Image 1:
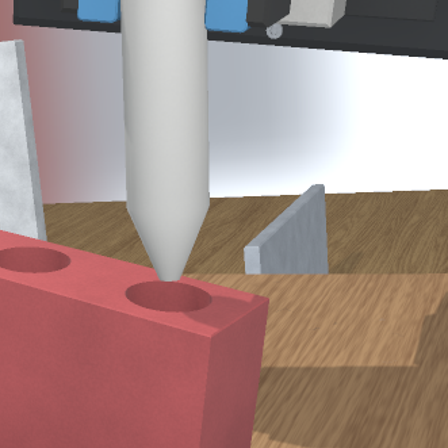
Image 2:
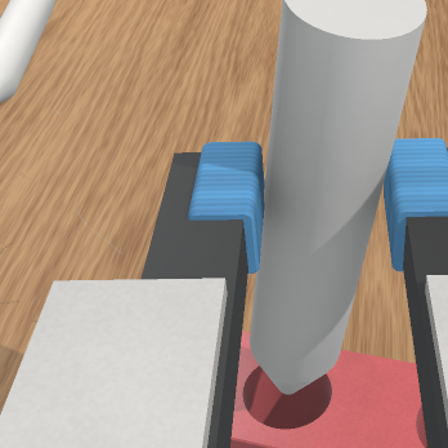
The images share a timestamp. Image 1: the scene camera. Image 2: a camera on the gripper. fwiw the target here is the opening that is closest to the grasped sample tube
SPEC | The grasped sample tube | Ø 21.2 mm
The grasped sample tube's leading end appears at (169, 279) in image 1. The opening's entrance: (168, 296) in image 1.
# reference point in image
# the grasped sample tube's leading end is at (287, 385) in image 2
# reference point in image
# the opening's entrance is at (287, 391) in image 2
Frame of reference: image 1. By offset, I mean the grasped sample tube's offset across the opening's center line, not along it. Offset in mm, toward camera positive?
-1.4 mm
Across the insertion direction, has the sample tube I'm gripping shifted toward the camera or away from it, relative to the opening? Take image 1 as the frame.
It has shifted away from the camera.
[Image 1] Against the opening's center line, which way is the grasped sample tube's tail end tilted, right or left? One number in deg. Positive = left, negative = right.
6
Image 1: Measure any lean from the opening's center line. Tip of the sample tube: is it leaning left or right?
Right.
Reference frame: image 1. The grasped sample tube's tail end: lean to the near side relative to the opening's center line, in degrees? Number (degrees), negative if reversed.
-9
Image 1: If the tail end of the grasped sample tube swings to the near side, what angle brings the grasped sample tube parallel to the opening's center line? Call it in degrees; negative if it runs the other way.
9
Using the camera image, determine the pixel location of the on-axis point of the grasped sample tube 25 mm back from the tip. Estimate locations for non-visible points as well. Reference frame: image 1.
(167, 183)
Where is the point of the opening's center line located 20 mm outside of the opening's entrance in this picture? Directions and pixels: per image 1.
(174, 222)
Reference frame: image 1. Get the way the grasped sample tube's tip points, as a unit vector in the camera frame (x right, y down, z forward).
[0.05, 0.97, 0.22]
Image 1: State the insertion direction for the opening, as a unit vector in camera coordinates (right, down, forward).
[-0.03, 0.92, 0.38]
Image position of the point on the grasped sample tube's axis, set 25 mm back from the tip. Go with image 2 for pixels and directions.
(298, 326)
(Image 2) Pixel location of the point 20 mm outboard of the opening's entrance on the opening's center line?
(283, 337)
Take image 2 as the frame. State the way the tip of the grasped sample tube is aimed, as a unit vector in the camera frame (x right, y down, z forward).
[-0.11, 0.69, 0.72]
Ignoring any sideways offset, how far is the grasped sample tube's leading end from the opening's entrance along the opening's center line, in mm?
4.1 mm
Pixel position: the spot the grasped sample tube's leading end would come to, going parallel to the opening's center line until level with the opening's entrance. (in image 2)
(288, 395)
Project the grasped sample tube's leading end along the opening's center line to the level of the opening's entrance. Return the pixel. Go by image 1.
(168, 294)
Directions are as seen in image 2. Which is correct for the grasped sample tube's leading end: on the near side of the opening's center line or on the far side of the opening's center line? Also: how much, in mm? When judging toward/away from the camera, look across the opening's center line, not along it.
1.4 mm to the near side
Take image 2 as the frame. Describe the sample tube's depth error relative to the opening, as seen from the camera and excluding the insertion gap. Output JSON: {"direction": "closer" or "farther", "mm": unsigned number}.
{"direction": "closer", "mm": 1.4}
